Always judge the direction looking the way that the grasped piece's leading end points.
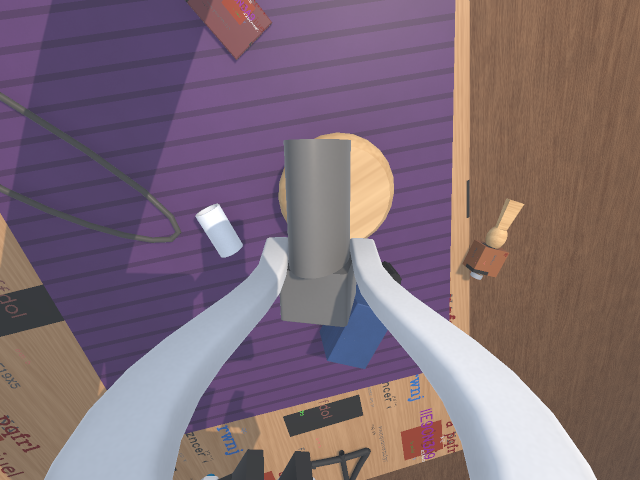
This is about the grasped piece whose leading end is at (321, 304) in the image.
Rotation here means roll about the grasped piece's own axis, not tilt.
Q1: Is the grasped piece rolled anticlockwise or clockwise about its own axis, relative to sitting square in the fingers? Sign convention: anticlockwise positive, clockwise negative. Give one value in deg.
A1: -13

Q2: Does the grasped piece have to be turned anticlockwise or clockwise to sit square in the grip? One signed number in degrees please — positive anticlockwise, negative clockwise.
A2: 13
